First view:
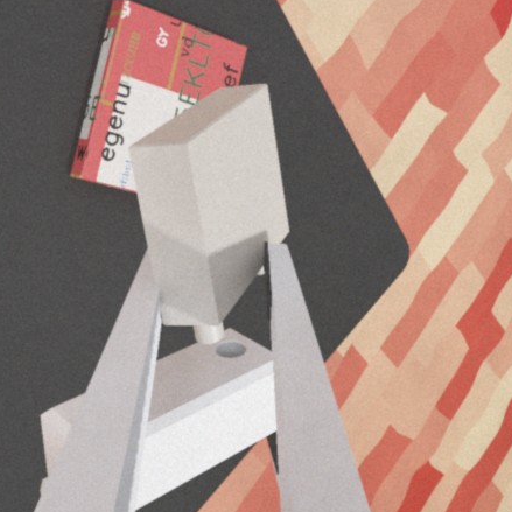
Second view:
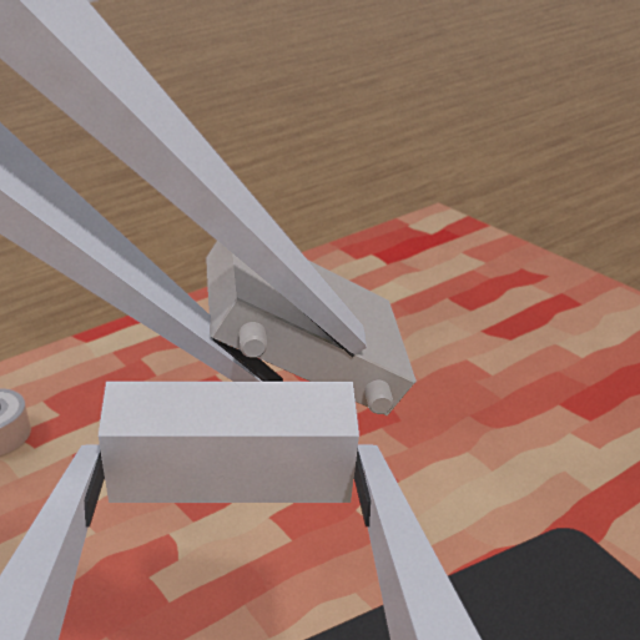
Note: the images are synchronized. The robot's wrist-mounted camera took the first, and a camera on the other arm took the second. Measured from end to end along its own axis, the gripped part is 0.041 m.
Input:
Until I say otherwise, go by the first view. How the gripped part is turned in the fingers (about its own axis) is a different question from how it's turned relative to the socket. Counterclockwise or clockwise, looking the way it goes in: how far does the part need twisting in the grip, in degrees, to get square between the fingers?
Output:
counterclockwise, 19 degrees

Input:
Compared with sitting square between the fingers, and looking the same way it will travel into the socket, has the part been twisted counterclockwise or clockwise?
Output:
clockwise

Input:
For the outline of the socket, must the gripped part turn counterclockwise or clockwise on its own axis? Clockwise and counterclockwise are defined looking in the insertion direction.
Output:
clockwise

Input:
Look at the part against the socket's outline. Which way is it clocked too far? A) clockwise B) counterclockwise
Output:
B

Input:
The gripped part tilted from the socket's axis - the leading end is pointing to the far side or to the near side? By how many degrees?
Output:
near side, 4°

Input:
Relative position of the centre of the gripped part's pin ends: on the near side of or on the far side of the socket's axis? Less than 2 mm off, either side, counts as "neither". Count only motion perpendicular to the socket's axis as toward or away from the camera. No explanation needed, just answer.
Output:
far side

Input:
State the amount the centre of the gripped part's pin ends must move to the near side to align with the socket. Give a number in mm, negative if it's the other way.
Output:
10.8
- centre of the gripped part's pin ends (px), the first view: (237, 302)
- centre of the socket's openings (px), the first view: (169, 377)
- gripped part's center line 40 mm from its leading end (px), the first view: (206, 118)
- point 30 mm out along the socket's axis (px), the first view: (161, 241)
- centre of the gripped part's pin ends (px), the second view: (319, 377)
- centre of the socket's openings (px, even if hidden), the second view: (233, 414)
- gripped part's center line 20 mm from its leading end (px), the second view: (309, 326)
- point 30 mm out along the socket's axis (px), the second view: (234, 319)
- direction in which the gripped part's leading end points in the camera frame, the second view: [0.06, 0.58, -0.81]
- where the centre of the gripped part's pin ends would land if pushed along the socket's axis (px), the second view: (322, 413)
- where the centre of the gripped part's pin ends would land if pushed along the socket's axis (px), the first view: (239, 345)

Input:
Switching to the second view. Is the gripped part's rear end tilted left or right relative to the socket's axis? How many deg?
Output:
left, 4°

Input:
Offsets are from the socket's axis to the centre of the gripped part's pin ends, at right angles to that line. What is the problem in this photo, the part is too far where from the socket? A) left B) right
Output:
B

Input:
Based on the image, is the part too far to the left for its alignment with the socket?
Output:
No
